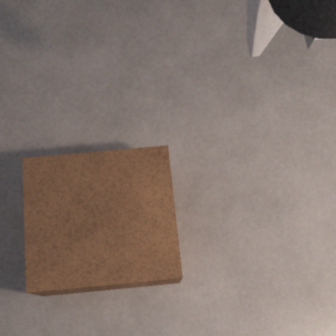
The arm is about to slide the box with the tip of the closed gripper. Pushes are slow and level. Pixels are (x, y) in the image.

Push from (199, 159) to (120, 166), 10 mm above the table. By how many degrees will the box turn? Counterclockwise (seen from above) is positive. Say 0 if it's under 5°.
25

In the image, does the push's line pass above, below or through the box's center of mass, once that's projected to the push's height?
Above it

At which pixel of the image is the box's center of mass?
(103, 222)

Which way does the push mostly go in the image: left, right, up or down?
left
